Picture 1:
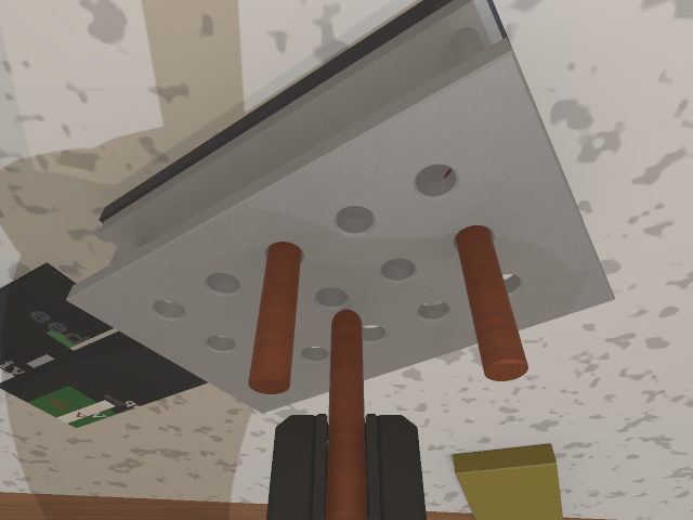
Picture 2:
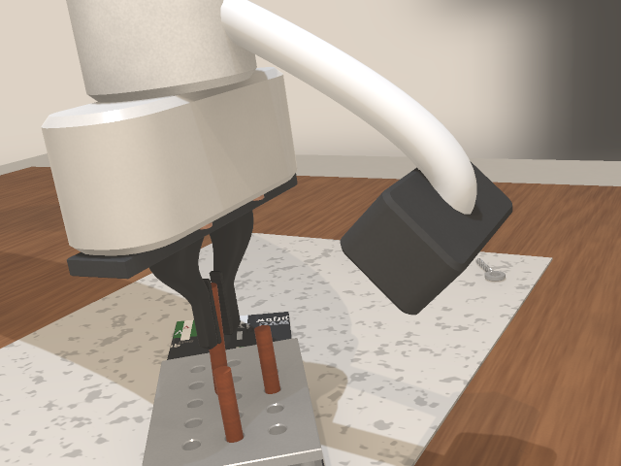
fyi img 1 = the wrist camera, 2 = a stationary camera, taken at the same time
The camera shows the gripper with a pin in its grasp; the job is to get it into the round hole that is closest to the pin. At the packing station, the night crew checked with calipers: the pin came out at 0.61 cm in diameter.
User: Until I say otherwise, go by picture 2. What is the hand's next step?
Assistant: Swing the pin's tail end 2.9° to the left and 2.2° further from the camera, pivoting on its tip. Shift the pin 3.9 mm to the right and 0.8 mm further from the camera. Then guide it straight in.
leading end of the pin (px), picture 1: (346, 313)
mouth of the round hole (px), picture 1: (331, 298)
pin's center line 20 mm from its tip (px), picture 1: (346, 401)
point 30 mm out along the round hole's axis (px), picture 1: (327, 445)
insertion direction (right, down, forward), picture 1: [0.00, -0.73, 0.68]
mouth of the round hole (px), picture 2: (233, 396)
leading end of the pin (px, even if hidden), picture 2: (223, 395)
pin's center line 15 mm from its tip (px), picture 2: (218, 360)
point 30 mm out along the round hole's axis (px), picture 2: (220, 325)
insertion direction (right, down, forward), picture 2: [0.14, 0.95, 0.28]
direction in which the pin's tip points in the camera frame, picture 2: [0.08, 0.95, 0.31]
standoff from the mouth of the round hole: 1.6 mm
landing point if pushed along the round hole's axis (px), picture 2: (224, 399)
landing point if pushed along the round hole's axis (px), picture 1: (346, 306)
